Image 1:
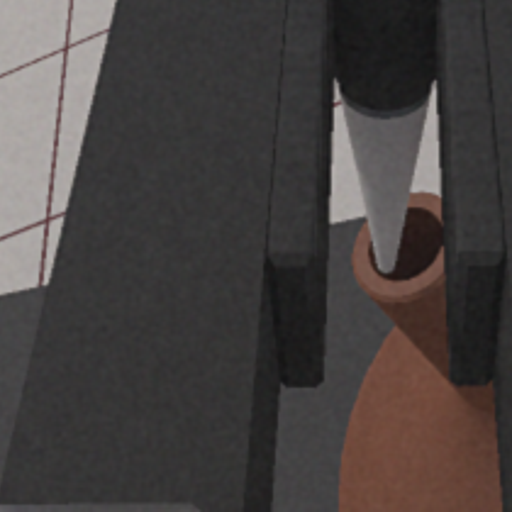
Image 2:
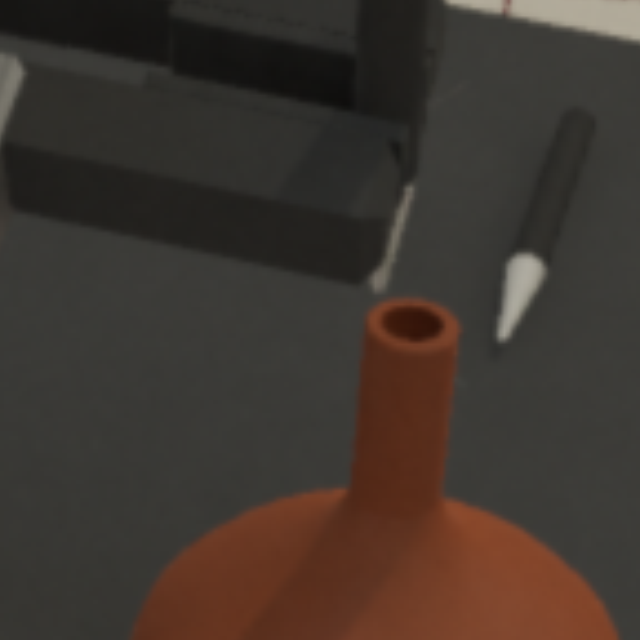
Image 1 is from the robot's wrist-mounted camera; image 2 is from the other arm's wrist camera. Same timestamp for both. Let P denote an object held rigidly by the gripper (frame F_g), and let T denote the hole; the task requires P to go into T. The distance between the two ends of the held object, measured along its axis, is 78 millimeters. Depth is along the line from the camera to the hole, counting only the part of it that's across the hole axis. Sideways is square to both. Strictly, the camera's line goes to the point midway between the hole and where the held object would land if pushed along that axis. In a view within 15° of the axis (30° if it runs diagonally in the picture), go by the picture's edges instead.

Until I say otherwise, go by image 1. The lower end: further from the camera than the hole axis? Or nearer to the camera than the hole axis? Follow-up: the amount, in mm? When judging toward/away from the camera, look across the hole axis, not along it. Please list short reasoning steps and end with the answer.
Image 1: lower end at [386, 265], hole at [405, 243]
Image 2: lower end at [378, 287], hole at [412, 323]
Let g be the gap along the axis, d the offset away from image 1's camera, and s the offset to the right in image 1
s ≈ -2.4 mm
In image 1 it looks -0.3 mm out along the axis: 0.62 g + 0.79 d + 0.01 s = -0.3
In image 2 it looks -4.1 mm across the axis (right is positive): 0.91 d + 0.42 s = -4.1
Solving: g = 3.9 mm, d = -3.4 mm
Answer: 3.4 mm nearer
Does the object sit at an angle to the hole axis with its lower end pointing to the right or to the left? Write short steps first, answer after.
Lower end at [386, 265]
20 mm back along its center line: [385, 103]
If it were straight, that would be at [270, 131]
The difference has a component of 105.3 px to the right
At about 14.24 px/mm, that's 105.3 / 14.24 = 7.4 mm
Its top leans asin(7.4 / 20) = 22° that way, so its lower end points to the left
Answer: left
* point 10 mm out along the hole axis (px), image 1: [355, 183]
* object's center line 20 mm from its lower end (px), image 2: [383, 184]
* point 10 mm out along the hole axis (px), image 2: [419, 247]
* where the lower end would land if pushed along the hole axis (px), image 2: [376, 315]
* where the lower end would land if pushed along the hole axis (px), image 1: [404, 287]
